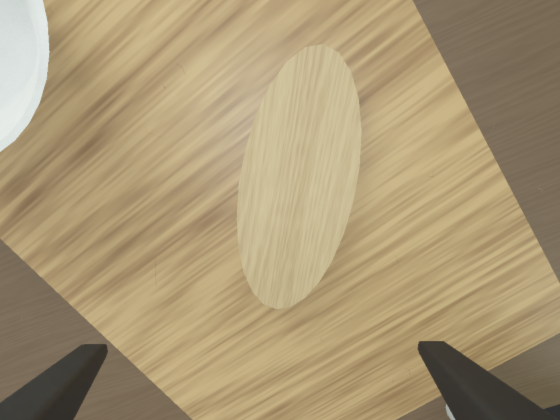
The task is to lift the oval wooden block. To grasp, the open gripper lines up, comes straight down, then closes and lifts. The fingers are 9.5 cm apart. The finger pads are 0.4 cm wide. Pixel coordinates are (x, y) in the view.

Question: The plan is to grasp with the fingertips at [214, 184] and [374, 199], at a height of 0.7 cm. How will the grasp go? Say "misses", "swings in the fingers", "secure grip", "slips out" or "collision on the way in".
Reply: secure grip
